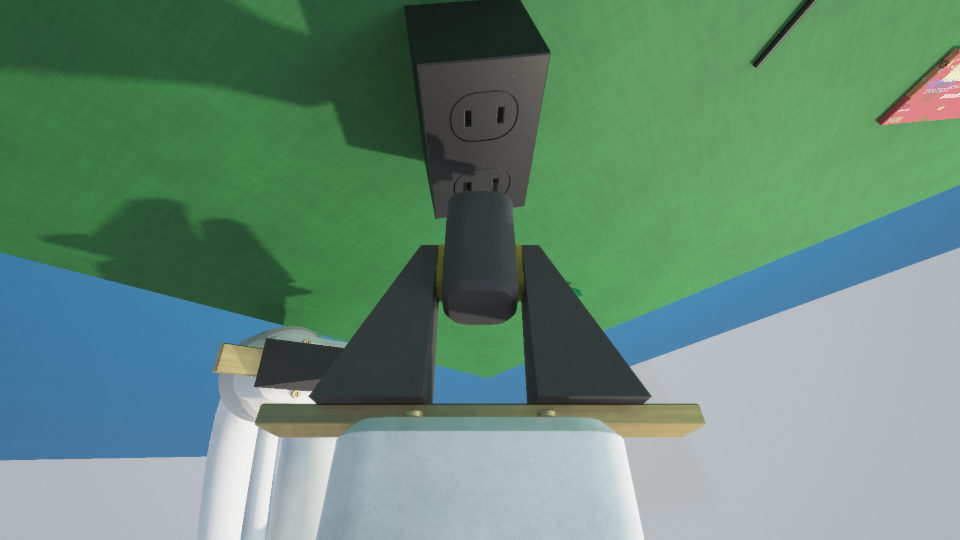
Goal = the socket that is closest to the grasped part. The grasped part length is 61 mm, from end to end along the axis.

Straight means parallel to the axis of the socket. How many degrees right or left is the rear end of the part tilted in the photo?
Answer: 10.8° left.
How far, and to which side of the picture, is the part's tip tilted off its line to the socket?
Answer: 10.8° to the right
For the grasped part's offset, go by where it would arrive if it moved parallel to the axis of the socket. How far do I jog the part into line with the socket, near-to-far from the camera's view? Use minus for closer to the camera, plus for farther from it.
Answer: +7 mm
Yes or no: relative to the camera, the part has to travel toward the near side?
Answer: No
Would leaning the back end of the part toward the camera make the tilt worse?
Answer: Yes
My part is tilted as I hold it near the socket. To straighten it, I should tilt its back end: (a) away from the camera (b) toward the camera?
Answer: a
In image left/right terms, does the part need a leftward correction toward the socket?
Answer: No
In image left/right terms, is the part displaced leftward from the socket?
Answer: Yes
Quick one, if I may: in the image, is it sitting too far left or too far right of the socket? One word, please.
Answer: left
